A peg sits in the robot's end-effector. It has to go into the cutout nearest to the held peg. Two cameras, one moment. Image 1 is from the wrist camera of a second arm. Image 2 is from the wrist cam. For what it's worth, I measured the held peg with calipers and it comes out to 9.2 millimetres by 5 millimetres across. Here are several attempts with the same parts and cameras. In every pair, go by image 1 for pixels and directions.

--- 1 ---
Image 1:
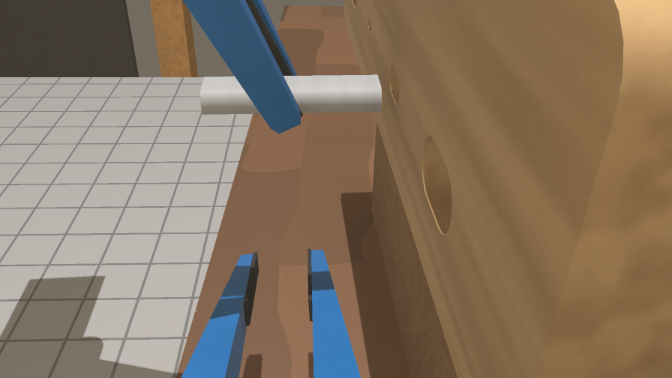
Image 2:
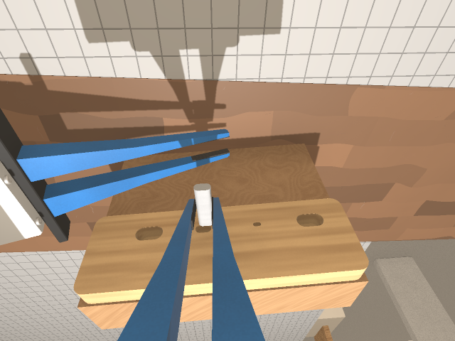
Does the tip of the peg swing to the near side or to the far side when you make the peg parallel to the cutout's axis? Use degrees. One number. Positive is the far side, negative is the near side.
+1.1
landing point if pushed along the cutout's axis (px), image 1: [391, 92]

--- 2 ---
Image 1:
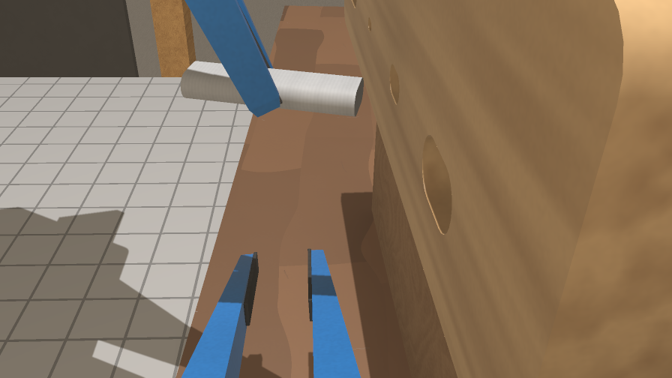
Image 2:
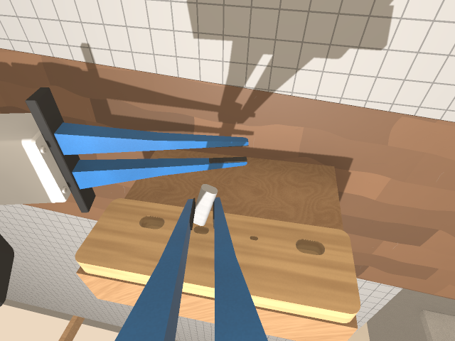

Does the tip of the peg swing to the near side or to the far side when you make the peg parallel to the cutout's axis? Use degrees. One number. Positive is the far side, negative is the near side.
+15.7
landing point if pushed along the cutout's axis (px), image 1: [395, 95]

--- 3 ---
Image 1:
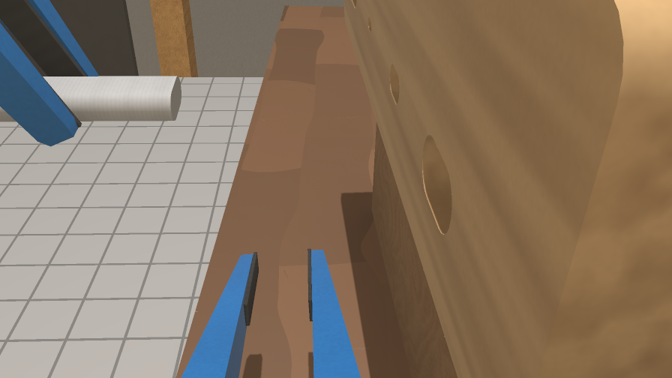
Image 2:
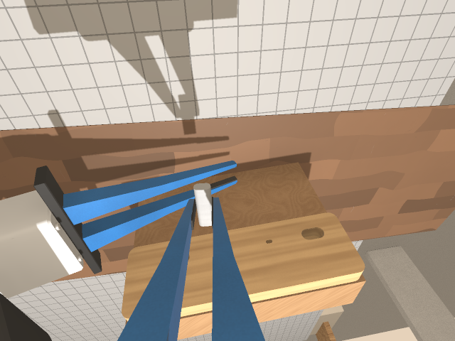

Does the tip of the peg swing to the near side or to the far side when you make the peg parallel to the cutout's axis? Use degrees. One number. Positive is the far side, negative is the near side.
+2.2
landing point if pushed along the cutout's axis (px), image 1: [403, 92]

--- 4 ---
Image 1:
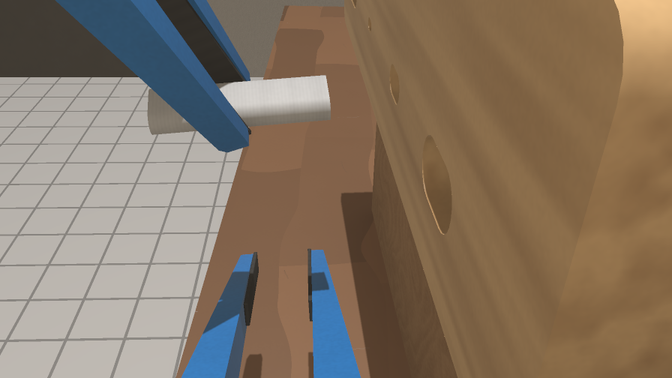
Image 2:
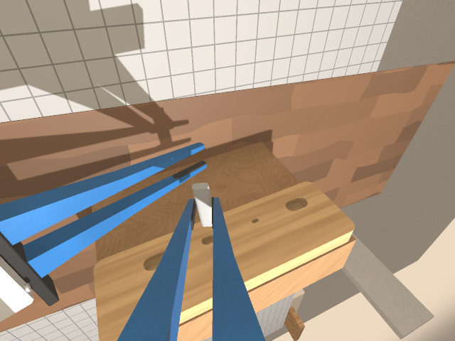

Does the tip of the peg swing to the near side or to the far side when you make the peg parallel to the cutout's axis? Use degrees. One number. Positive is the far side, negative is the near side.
-1.2
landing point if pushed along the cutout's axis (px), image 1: [391, 95]

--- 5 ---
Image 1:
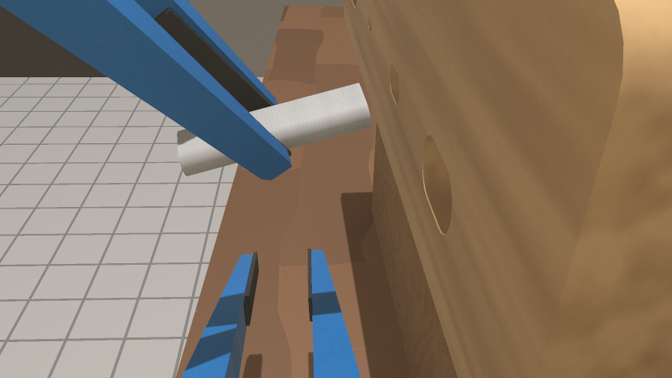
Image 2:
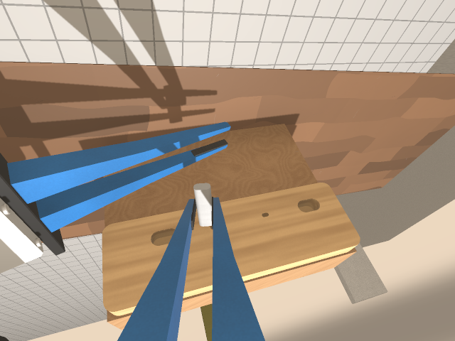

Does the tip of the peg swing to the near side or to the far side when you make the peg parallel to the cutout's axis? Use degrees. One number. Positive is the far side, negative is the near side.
+1.8
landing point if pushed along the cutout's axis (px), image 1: [401, 103]

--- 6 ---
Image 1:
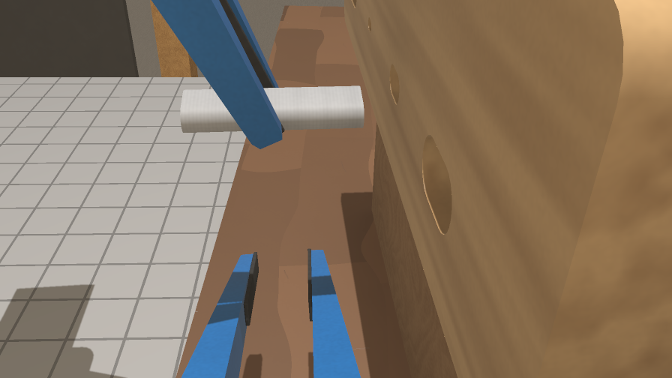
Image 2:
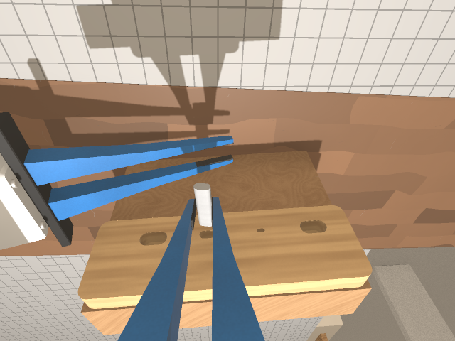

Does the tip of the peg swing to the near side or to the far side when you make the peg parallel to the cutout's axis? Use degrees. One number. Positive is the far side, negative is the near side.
0.0
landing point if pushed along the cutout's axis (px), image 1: [392, 105]
